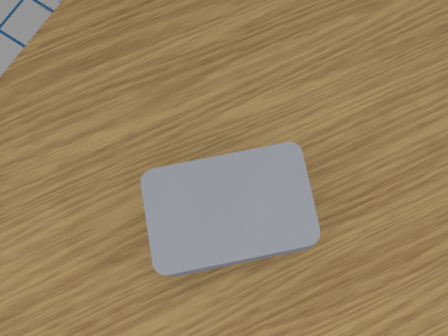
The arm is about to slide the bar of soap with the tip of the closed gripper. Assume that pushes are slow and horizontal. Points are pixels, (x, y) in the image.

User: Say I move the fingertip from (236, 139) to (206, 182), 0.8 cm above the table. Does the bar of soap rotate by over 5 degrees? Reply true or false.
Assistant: true
